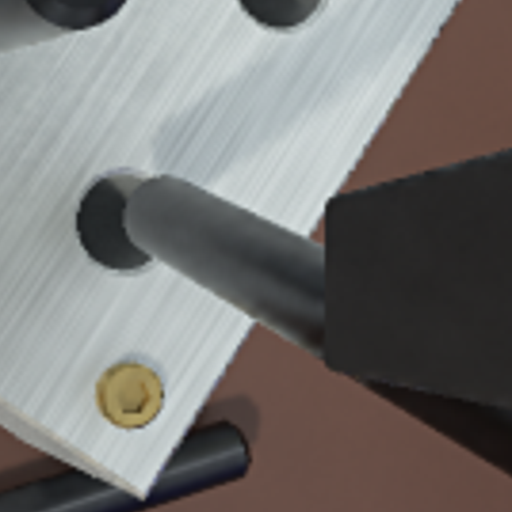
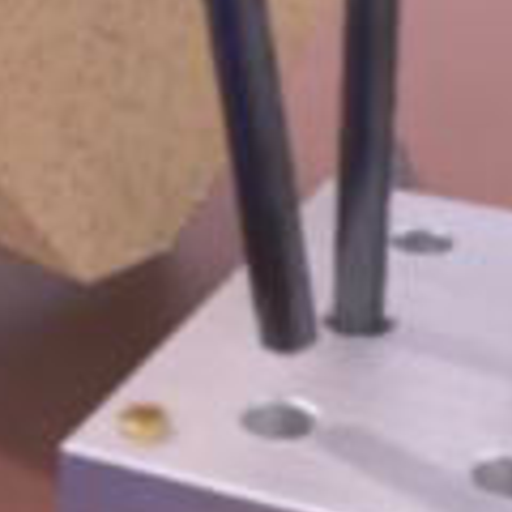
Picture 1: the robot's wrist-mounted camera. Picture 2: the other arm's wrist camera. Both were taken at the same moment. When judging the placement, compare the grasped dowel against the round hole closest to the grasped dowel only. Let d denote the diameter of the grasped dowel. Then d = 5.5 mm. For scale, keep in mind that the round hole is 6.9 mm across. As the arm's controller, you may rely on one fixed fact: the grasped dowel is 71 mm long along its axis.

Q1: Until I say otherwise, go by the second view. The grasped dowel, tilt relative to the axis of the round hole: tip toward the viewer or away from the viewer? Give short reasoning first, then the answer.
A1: If it were straight, the grasped dowel would be seen about 62° from end-on
It's seen about 60° from end-on
Its tail end leans 62 - 60 = 2° toward the viewer, so its tip points away from the viewer
=> away
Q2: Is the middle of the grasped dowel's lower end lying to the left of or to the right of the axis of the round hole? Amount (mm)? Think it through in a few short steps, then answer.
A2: Tip at [289, 344], round hole at [279, 417]
Gap along the axis ≈ 7.1 mm
Pushed straight in, it lands at [287, 417]
Its miss has a component of 7.8 px to the right
Scale that way ≈ 11.18 px/mm
Offset = 7.8 / 11.18 = 0.7 mm
=> 0.7 mm right
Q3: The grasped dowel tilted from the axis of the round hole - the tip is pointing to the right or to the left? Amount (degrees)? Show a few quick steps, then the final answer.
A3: Tip at [289, 344]
20 mm back along its center line: [257, 139]
If it were straight, that would be at [297, 133]
The difference has a component of 39.5 px to the left
At about 11.71 px/mm, that's 39.5 / 11.71 = 3.4 mm
Its tail end leans asin(3.4 / 20) = 10° that way, so its tip points to the right
=> 10 degrees right
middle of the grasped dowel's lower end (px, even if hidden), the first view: [159, 213]
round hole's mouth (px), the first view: [125, 222]
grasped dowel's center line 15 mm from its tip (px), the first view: [245, 259]
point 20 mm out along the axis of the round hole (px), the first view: [230, 226]
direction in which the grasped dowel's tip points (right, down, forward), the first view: [-0.25, -0.18, 0.95]
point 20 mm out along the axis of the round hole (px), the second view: [286, 210]
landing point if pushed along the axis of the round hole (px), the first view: [125, 212]
